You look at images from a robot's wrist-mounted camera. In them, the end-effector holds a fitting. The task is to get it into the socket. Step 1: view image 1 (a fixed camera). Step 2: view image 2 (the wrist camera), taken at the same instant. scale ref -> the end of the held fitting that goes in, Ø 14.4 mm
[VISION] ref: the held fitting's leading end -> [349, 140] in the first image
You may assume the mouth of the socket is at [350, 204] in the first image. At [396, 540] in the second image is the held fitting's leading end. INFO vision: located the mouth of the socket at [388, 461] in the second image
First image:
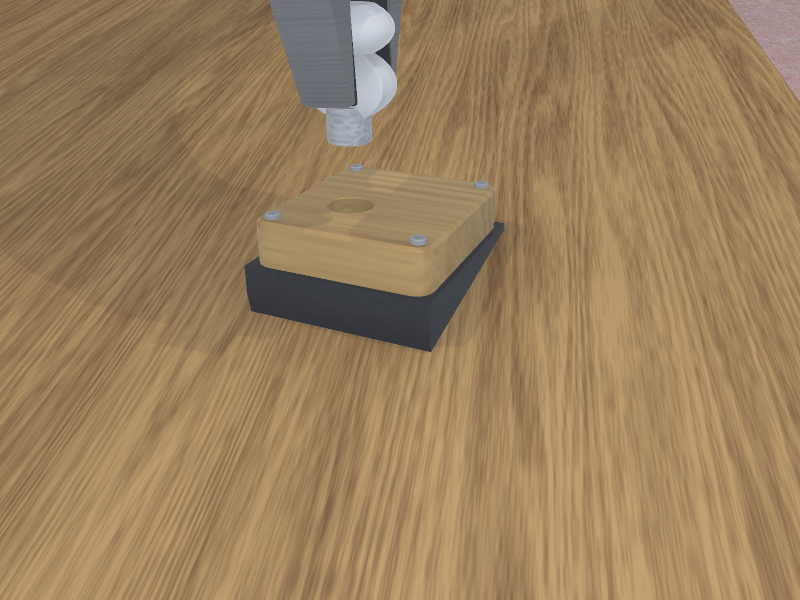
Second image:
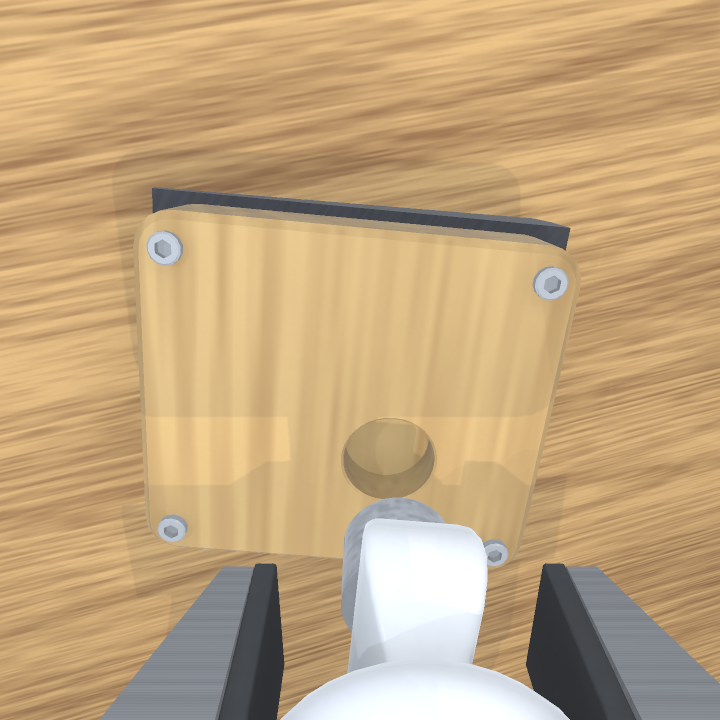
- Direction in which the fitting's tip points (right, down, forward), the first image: [-0.01, 0.89, 0.45]
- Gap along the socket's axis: 0.0216 m
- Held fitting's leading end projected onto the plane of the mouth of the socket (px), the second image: [388, 460]
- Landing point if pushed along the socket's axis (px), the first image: [351, 204]
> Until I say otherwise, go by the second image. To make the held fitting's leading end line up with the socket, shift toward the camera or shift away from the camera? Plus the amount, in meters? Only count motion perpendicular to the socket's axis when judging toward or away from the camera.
Away, 0.0002 m
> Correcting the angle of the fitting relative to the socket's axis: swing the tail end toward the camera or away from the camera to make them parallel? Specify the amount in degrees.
0°
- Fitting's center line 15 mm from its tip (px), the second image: [405, 628]
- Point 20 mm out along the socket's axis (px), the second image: [396, 534]
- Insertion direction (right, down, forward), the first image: [-0.01, 0.89, 0.45]
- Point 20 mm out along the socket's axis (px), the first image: [348, 145]
